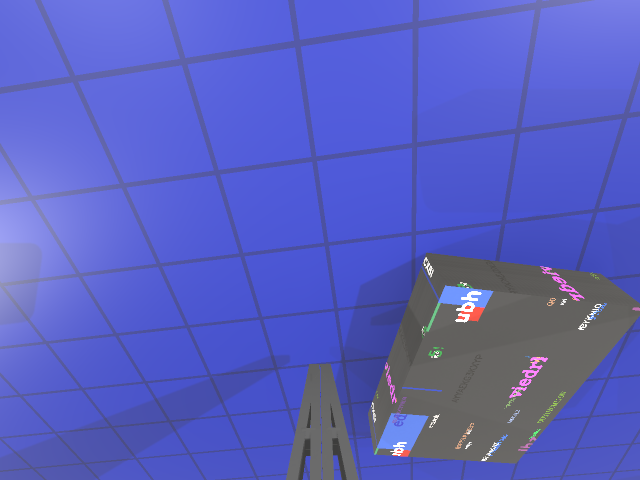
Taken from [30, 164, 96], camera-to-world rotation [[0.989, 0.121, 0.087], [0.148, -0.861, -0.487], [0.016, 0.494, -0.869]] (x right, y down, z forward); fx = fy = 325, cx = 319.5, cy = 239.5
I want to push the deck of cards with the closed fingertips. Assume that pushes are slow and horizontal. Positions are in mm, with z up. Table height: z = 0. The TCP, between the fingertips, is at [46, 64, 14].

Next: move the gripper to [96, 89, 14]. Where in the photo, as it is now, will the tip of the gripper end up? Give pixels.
[472, 331]

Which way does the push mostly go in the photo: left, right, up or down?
right

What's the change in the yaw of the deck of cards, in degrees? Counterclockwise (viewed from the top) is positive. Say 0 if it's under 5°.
-24

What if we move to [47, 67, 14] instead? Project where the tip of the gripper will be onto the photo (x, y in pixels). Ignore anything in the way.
[323, 363]

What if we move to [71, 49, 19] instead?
[379, 409]

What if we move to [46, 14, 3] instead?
[304, 418]
